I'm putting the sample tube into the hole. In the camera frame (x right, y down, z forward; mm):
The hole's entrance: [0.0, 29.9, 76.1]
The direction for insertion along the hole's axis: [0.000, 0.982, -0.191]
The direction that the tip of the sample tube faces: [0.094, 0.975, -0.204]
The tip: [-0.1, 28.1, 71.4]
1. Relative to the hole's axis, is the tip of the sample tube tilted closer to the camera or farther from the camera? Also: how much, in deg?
1° closer

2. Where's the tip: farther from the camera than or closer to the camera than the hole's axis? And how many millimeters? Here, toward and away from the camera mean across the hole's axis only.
5 mm closer

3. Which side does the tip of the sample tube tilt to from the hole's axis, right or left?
Right
